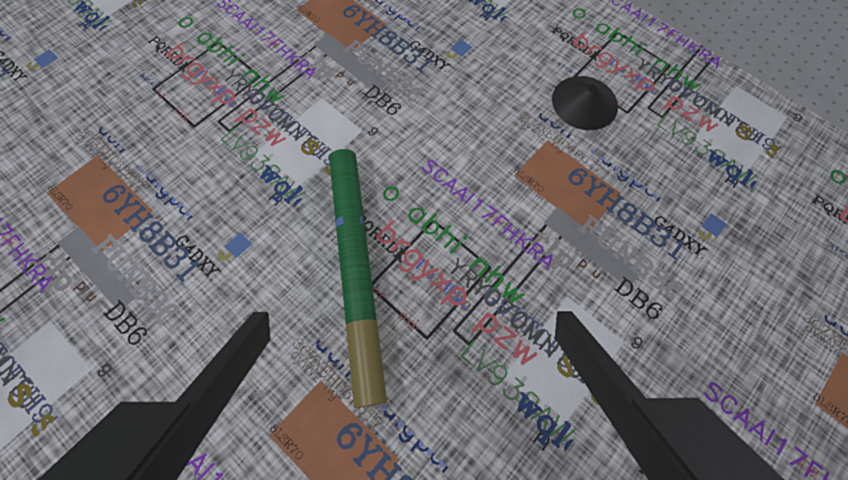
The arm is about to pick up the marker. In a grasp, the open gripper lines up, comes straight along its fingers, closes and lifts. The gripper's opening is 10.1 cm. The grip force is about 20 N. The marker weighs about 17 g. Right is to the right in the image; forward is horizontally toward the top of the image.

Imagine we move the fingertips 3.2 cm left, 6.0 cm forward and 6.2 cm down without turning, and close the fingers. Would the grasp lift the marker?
No.
